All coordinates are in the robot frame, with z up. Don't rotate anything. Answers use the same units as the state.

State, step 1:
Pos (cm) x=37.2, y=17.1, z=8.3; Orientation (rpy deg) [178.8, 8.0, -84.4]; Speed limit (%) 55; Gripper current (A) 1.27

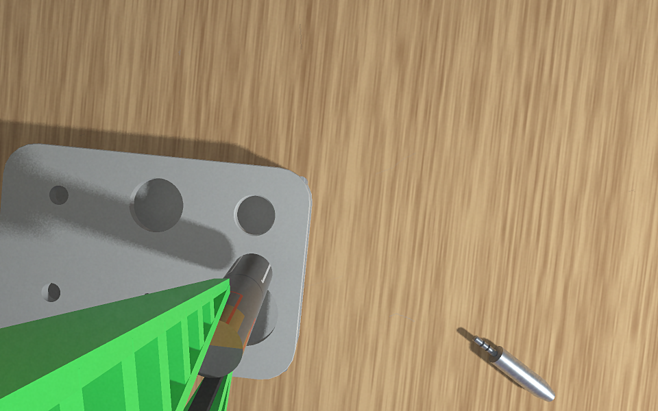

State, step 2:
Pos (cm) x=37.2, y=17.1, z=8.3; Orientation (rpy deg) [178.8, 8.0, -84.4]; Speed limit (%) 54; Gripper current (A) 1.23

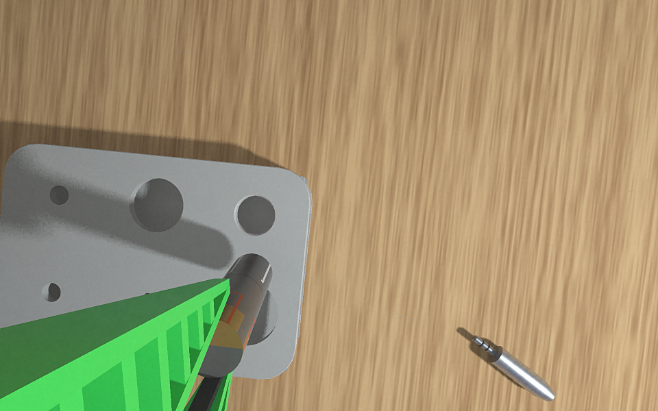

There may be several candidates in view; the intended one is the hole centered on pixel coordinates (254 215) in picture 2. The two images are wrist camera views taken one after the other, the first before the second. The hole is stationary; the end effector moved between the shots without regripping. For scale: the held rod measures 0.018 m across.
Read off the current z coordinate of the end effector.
8.3
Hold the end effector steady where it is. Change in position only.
x=0.0, y=0.0, z=0.0
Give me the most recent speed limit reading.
54%
